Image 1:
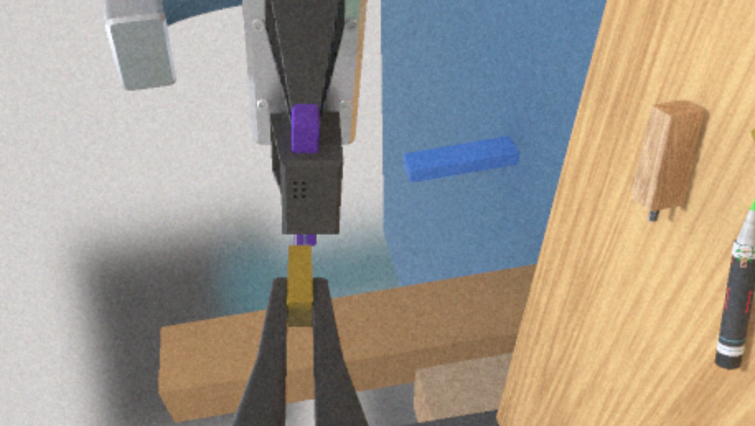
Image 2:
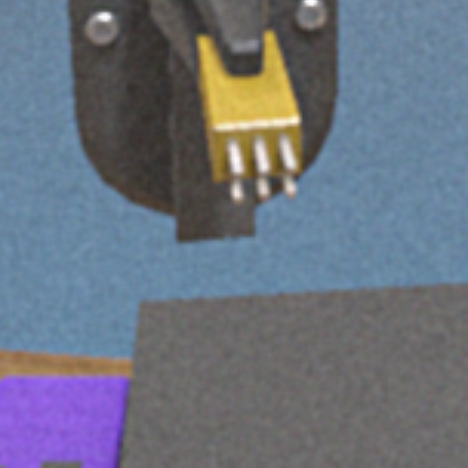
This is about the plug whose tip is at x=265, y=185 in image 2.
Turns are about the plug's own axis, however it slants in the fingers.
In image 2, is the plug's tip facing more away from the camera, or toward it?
toward
